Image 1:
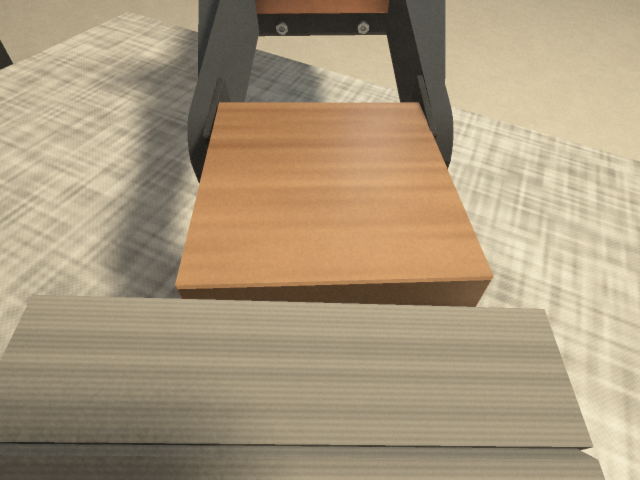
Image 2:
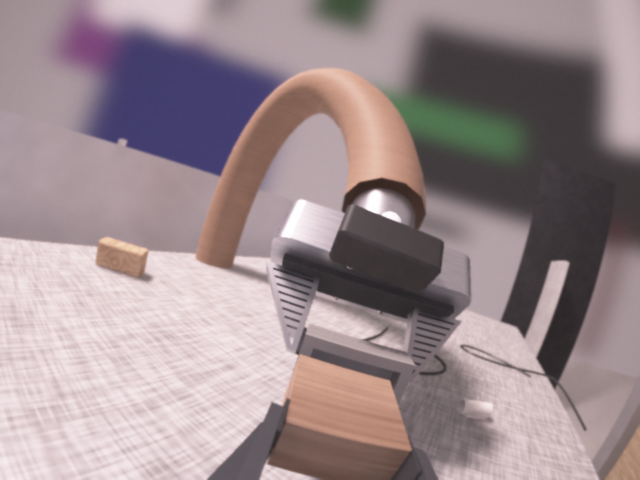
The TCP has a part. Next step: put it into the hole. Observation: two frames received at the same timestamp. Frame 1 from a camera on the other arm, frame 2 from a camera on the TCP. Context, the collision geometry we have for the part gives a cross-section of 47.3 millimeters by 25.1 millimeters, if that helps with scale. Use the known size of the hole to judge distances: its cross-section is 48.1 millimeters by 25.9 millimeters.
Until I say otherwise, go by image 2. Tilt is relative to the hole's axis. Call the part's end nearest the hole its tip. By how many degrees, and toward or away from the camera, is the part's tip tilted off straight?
7 degrees, toward the camera.
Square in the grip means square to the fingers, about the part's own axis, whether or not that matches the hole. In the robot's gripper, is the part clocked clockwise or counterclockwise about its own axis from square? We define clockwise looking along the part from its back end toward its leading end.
Counterclockwise
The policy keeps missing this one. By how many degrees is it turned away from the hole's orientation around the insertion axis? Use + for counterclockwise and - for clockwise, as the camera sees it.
-2°
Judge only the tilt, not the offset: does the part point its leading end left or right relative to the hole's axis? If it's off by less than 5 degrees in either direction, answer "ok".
ok
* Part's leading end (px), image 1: [334, 326]
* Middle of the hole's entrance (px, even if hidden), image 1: [296, 356]
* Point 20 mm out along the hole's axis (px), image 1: [300, 250]
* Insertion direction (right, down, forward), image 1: [0.00, 0.81, -0.58]
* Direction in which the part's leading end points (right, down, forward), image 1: [0.06, 0.74, -0.67]
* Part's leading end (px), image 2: [337, 388]
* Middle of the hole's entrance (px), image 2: [349, 382]
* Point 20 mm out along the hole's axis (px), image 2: [351, 400]
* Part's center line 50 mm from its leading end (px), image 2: [338, 456]
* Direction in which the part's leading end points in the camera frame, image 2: [0.04, -0.09, 1.00]
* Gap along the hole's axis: 6.1 mm
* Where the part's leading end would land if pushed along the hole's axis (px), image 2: [337, 383]
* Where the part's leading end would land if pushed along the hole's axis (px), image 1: [334, 361]
